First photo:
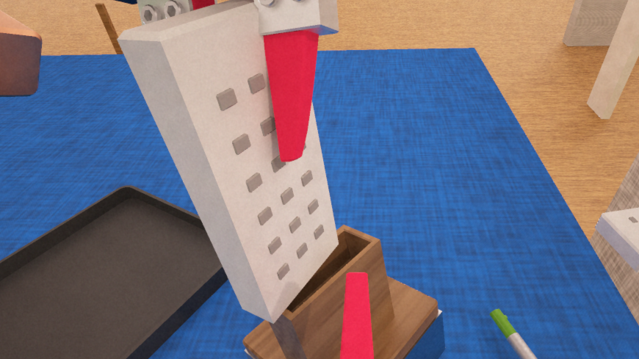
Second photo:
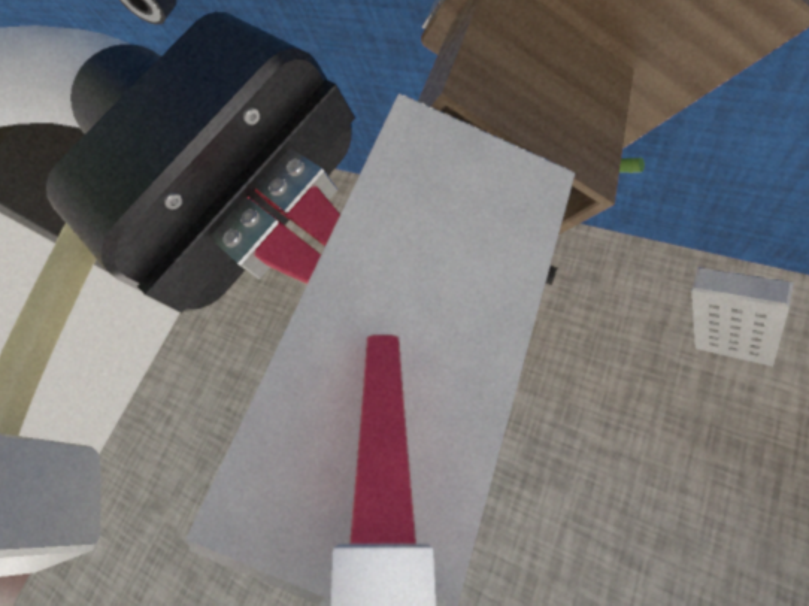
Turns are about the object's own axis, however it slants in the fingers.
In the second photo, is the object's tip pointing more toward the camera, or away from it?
Away
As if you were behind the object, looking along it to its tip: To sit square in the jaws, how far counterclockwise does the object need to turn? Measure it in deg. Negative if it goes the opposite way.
13.5
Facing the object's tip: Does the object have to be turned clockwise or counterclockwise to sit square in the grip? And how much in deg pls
Clockwise, 13.5°
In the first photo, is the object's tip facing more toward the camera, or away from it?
Away
